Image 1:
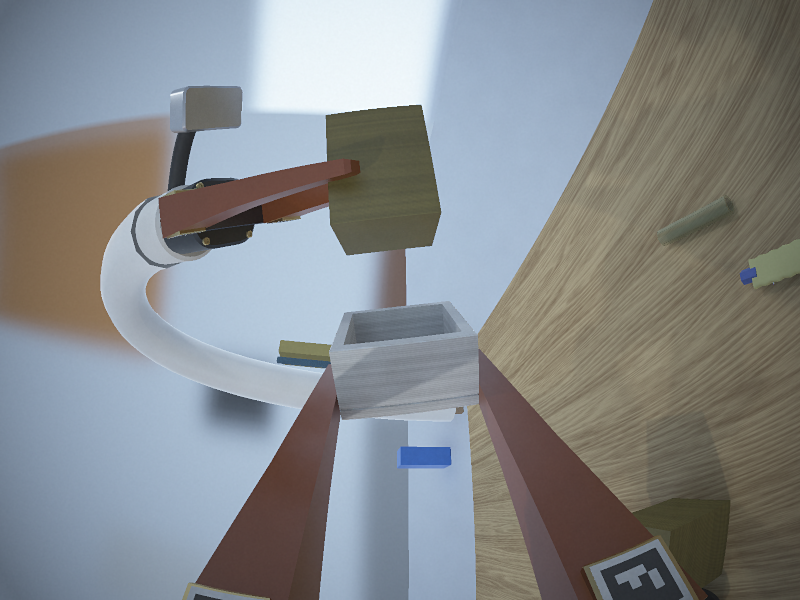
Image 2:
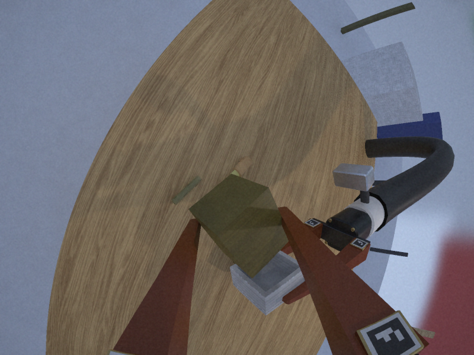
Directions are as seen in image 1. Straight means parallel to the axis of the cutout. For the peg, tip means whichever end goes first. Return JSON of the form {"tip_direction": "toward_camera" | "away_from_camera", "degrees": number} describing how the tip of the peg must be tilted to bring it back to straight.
{"tip_direction": "away_from_camera", "degrees": 22}

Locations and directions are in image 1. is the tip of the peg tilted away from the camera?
no

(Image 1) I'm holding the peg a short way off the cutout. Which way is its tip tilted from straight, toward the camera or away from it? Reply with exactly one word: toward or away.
toward

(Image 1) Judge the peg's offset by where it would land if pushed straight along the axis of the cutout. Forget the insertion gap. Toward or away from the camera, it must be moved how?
Toward the camera

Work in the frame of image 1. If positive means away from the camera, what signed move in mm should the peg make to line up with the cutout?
-12 mm

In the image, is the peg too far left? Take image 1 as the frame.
Yes

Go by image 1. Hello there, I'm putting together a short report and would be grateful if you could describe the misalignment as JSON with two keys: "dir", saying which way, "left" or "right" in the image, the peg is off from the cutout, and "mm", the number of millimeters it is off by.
{"dir": "left", "mm": 1}

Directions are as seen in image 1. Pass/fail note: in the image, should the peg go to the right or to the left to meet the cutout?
To the right
